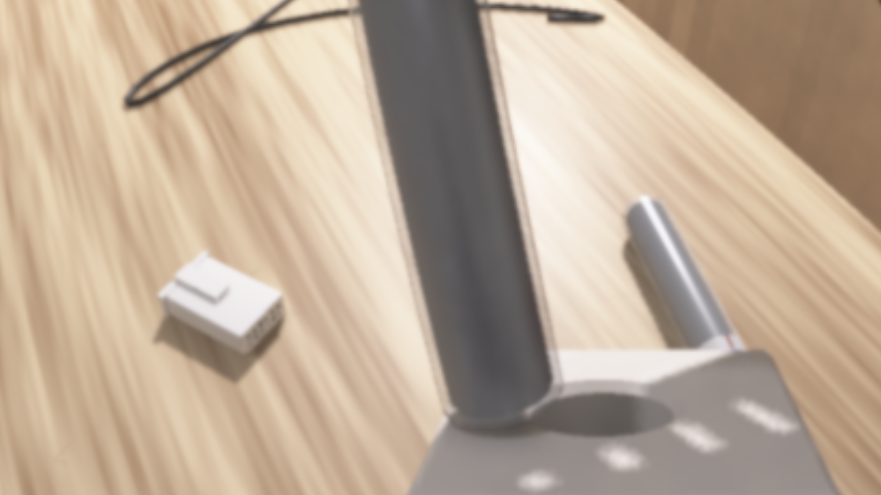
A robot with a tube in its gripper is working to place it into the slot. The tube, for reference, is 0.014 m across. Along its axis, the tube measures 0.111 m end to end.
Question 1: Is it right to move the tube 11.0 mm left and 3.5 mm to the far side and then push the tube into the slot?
No. That move goes the wrong way. Swing the tube's rear end 9.8° right and 3.9° to the far side, pivoting on its tip. Move the tube 11.0 mm right and 3.5 mm to the far side. Then guide it straight in.
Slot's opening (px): (601, 405)
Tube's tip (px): (504, 402)
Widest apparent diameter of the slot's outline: 144 px
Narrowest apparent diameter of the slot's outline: 50 px
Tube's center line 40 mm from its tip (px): (426, 44)
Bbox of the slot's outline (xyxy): [529, 382, 673, 432]
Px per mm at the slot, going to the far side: 3.0
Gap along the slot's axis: 1.9 mm
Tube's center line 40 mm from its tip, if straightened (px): (494, 36)
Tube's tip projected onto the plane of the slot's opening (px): (505, 418)
